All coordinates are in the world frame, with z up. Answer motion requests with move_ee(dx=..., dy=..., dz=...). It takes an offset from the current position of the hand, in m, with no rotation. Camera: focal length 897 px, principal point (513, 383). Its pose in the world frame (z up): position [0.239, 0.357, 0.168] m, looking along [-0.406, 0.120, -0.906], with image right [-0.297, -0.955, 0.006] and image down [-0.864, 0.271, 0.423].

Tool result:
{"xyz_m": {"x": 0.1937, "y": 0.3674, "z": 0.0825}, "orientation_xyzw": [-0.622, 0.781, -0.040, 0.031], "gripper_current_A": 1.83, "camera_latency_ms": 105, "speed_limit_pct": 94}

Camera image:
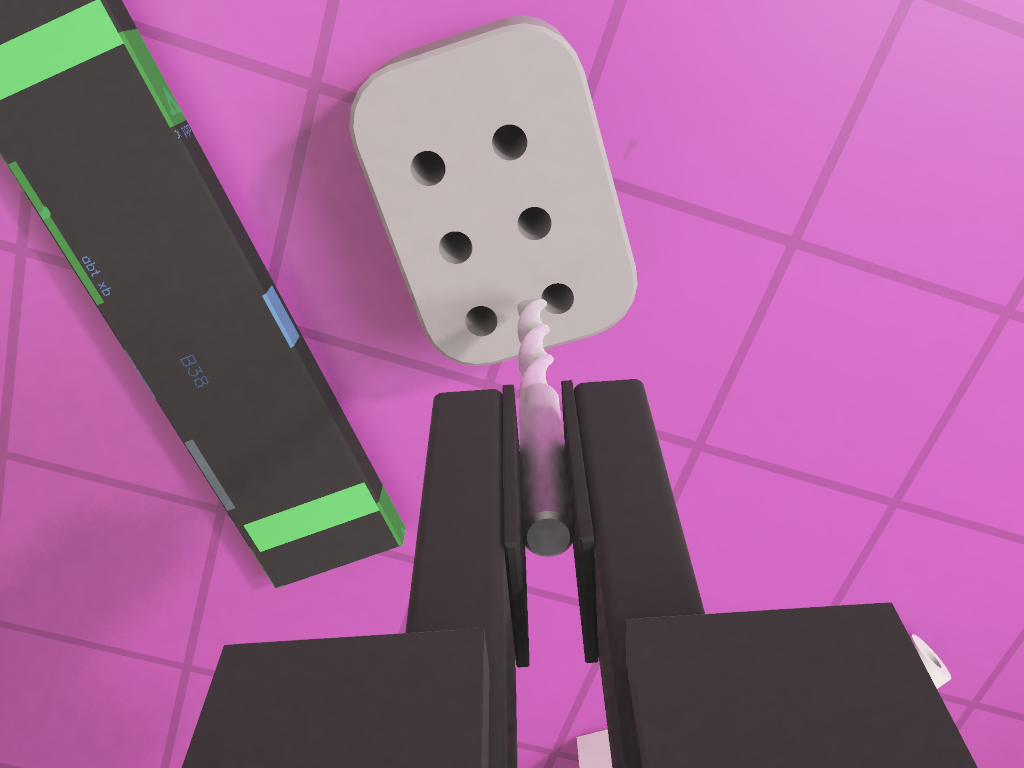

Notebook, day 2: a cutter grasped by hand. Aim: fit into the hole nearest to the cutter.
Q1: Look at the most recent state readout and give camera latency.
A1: 105 ms
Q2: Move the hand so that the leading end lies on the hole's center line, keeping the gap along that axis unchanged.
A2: move_ee(dx=-0.0026, dy=-0.0039, dz=0.0000)
